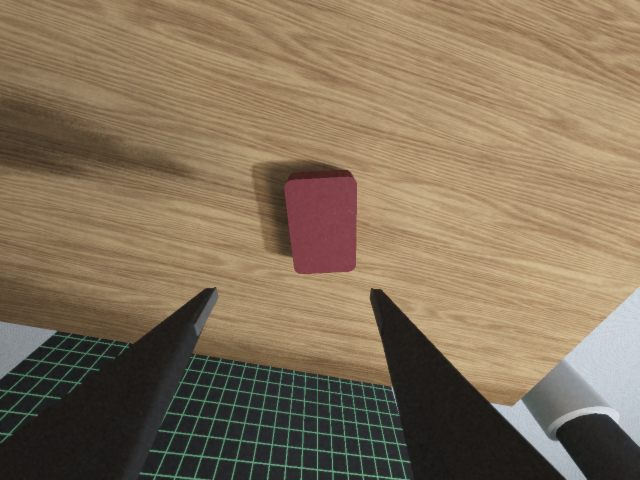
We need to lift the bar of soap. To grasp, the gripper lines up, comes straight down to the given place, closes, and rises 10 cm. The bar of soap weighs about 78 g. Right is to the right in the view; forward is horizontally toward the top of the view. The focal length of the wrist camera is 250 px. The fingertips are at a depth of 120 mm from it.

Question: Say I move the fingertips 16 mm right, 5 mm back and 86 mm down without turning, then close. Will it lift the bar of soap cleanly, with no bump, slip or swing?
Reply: Yes
